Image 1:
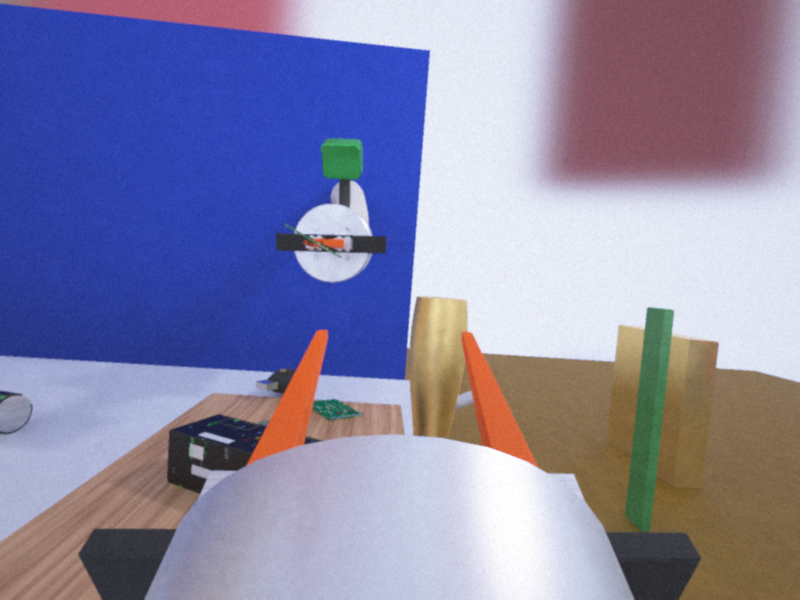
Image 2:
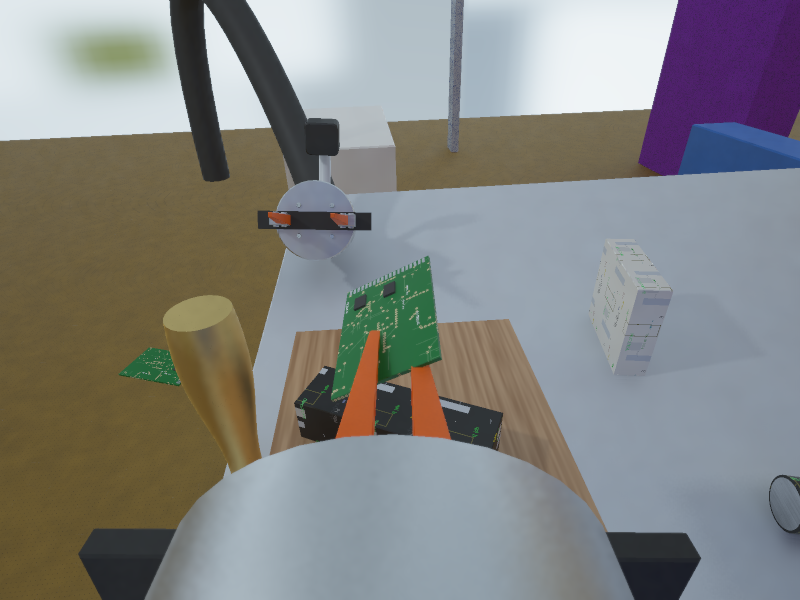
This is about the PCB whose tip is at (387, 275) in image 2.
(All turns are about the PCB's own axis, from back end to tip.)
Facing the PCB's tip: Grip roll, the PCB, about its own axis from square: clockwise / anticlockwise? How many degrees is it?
clockwise, 29°

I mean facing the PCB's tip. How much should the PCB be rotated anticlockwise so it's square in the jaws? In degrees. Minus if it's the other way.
29

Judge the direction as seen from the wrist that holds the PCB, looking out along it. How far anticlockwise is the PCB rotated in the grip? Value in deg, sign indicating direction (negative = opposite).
29
